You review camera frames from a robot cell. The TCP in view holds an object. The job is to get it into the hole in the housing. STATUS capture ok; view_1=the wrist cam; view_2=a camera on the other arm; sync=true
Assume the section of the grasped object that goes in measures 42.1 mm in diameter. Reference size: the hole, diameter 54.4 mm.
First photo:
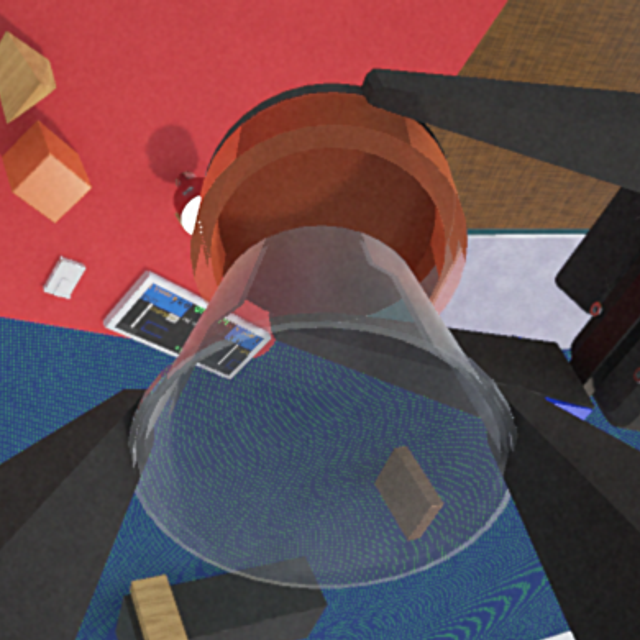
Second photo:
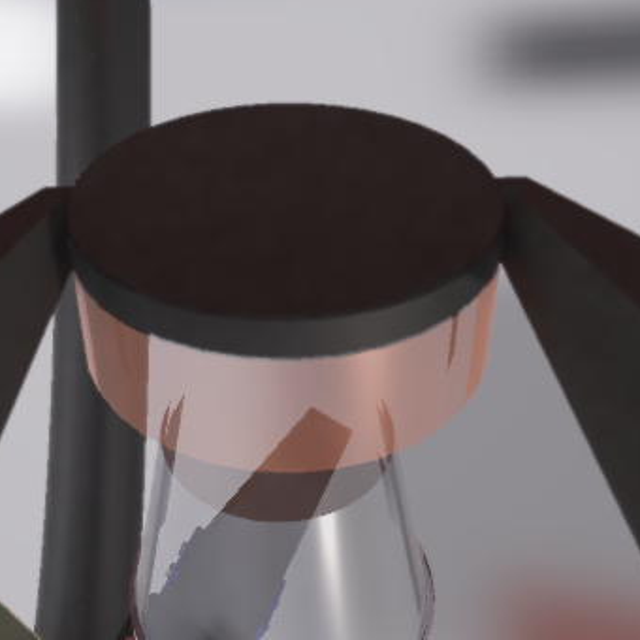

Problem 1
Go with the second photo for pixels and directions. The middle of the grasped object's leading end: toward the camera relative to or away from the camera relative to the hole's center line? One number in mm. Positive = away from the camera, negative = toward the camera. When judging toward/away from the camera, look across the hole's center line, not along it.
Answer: +3
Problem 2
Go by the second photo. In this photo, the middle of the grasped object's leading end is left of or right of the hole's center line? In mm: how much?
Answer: 1 mm left
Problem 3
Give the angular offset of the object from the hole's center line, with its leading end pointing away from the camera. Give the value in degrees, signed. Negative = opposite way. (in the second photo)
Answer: 0
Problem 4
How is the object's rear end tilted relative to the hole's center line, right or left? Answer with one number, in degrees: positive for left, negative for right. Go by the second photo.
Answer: 0
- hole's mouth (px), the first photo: (326, 260)
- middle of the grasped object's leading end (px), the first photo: (317, 318)
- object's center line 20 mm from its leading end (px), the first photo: (318, 381)
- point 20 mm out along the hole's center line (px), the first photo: (328, 310)
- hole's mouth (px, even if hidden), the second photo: (283, 320)
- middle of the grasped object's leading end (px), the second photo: (276, 426)
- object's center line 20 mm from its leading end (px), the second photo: (278, 502)
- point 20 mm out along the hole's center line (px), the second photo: (284, 412)
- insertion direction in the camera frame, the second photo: [-0.04, -0.87, -0.48]
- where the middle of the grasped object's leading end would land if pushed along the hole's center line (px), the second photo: (273, 309)
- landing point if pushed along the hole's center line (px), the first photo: (316, 251)
